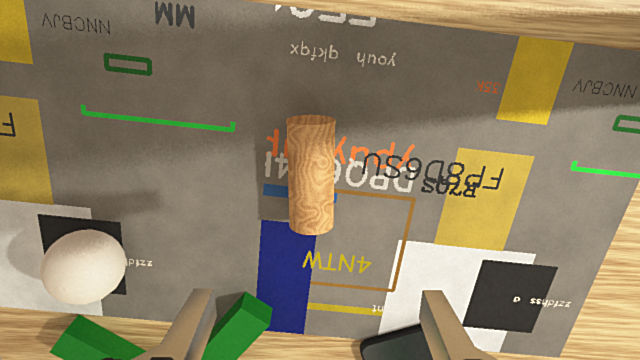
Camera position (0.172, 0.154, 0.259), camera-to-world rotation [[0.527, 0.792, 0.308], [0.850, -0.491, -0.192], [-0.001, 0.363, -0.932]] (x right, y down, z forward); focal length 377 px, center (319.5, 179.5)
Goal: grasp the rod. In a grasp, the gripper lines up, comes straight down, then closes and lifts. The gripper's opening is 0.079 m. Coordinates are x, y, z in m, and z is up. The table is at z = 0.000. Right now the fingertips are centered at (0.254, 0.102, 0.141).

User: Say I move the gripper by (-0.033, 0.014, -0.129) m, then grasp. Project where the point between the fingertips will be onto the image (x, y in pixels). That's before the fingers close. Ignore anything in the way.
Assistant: (310, 132)

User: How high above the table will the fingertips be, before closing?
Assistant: 0.013 m

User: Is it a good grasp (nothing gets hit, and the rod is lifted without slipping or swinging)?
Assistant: Yes.

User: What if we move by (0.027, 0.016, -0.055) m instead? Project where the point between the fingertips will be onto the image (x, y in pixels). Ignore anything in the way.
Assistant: (370, 256)

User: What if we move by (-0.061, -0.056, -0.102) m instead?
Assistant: (189, 163)
